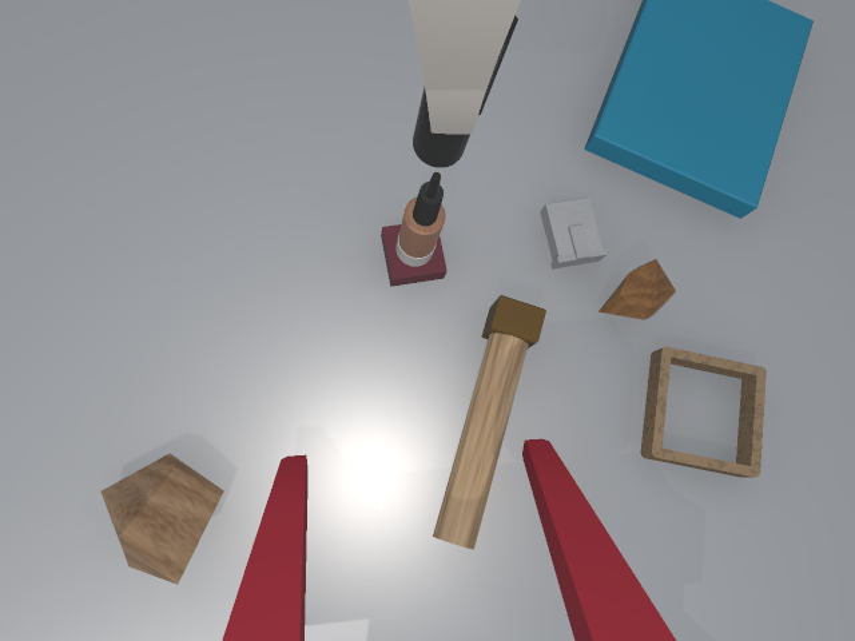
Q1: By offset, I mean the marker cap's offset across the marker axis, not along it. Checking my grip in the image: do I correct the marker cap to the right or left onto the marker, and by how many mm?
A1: Right, 1.6 mm
